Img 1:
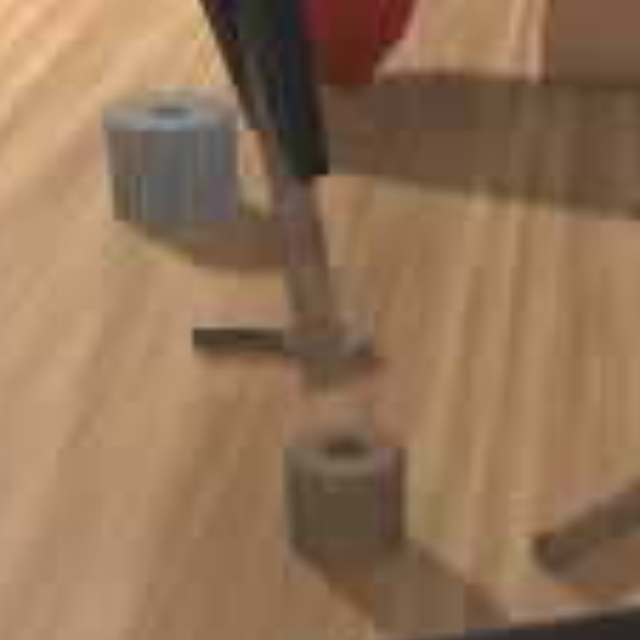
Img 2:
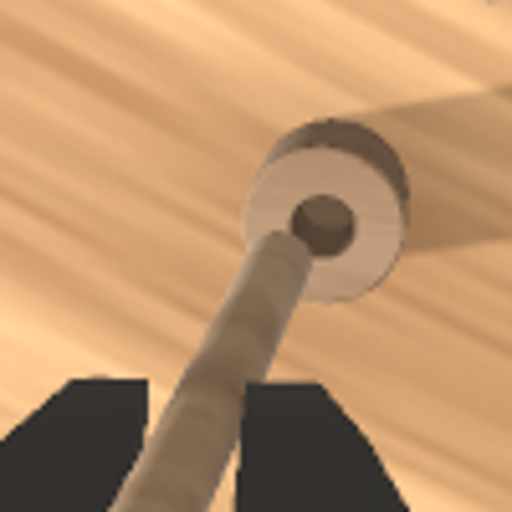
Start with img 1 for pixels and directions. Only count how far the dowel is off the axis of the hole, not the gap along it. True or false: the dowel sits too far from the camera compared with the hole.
True
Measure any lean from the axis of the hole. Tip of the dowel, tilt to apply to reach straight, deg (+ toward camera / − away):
-2°
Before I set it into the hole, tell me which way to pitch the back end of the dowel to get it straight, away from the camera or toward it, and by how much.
Toward the camera by 2°
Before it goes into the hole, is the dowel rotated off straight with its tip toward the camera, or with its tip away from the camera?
It's rotated with its tip toward the camera.
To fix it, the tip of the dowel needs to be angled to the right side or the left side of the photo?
It needs to be angled to the left side.
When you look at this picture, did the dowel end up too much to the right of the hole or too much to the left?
left
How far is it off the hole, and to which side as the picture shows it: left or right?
2.3 mm to the left
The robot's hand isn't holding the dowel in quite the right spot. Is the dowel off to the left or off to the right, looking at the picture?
It's off to the left.
